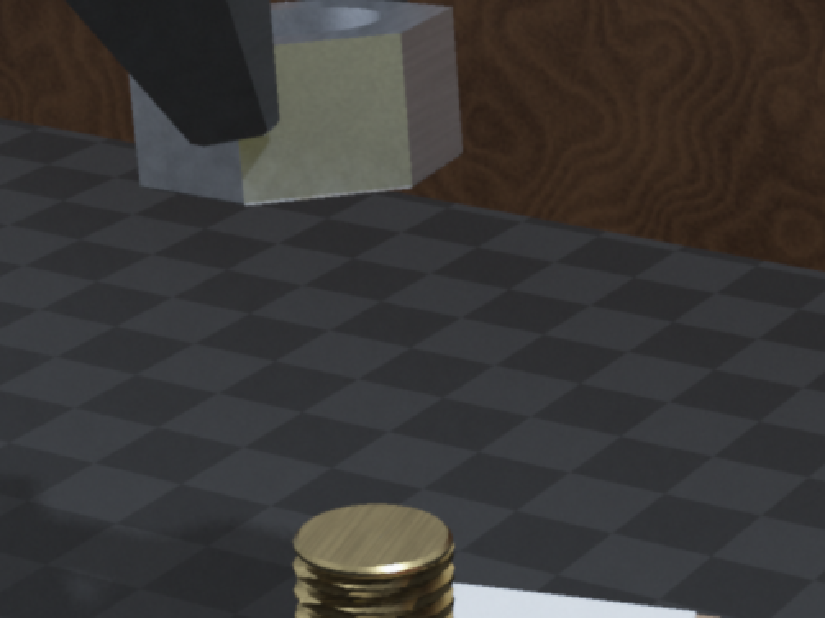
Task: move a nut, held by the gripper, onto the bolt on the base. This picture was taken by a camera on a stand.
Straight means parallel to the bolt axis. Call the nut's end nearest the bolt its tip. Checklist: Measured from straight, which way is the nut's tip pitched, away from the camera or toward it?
The tip is pitched 7.1° toward the camera.

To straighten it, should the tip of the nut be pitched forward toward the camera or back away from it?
The tip should be pitched back away from the camera.

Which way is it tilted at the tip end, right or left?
right

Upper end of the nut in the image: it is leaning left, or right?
left

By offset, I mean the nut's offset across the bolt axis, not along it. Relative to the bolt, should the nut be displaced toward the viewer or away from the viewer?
Away from the viewer

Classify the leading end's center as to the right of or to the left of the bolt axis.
Left
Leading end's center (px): [303, 171]
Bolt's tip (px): [373, 534]
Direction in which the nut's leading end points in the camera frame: [0.05, 0.95, 0.30]

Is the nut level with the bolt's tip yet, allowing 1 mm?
No
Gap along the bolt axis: 47.0 mm
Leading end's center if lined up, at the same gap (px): [362, 162]
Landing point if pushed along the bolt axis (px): [317, 546]
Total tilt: 7.7°
